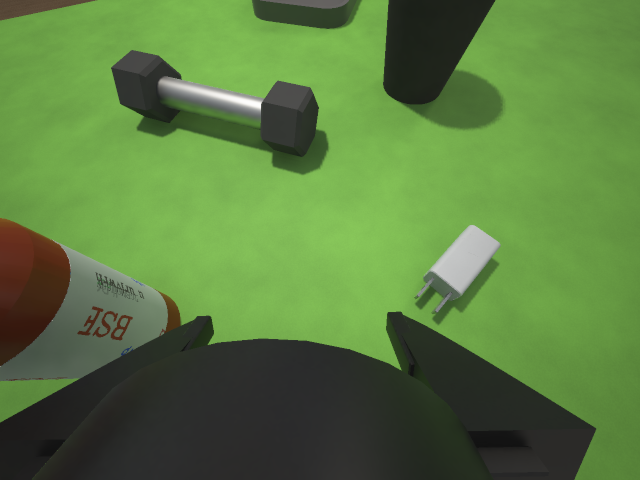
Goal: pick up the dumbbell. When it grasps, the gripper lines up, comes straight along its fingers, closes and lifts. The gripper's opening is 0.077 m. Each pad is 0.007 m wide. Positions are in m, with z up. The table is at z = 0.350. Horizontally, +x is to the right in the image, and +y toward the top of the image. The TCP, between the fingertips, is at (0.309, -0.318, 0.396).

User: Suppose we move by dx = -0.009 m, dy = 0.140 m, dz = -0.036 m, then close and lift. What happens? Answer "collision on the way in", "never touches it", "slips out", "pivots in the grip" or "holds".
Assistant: slips out

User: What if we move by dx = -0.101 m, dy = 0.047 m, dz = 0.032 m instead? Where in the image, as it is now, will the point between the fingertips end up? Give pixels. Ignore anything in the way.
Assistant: (55, 195)

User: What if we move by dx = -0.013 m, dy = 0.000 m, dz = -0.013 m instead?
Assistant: (275, 327)

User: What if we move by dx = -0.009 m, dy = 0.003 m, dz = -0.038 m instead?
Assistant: (289, 327)

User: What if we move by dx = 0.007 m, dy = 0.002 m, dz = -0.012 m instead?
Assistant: (317, 322)

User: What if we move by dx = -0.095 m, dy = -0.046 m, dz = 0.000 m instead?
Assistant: (38, 454)

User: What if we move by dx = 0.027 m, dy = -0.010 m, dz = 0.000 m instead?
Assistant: (362, 348)

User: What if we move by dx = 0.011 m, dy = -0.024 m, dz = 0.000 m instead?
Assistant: (323, 385)

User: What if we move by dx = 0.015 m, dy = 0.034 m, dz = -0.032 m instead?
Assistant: (330, 273)
